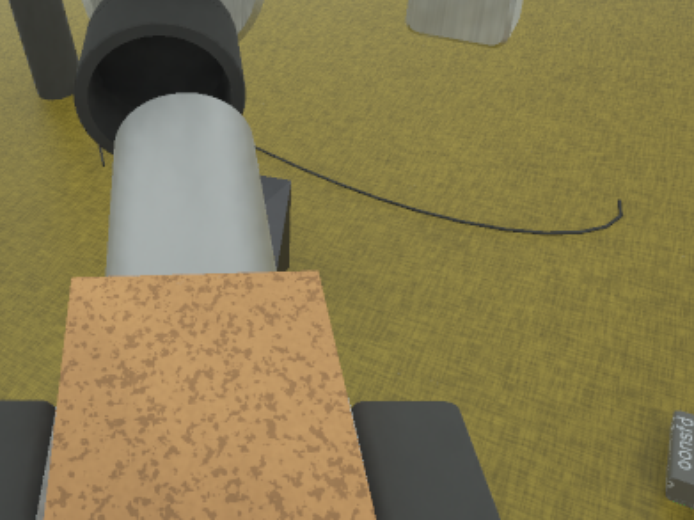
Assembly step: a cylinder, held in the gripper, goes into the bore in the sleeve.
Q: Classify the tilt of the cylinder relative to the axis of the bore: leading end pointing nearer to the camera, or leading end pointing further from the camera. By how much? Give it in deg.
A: 4° nearer
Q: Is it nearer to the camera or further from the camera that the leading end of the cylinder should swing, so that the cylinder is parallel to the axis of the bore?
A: Further
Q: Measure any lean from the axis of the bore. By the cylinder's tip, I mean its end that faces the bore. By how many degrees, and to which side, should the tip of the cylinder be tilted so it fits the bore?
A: 2° to the right
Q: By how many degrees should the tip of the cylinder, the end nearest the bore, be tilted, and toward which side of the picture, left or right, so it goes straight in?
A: 2° to the right
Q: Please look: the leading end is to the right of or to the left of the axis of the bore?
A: Right
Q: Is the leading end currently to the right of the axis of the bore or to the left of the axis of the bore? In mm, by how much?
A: 5.2 mm right
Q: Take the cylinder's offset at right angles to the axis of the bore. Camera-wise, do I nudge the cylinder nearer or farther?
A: nearer
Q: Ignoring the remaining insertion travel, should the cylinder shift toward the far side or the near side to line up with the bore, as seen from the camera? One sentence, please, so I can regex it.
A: It should shift toward the near side.
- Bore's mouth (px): (159, 99)
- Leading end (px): (184, 149)
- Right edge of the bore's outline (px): (231, 100)
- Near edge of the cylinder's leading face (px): (185, 93)
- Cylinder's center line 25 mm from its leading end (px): (189, 243)
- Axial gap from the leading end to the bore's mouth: 11.2 mm
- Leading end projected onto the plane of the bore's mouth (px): (183, 118)
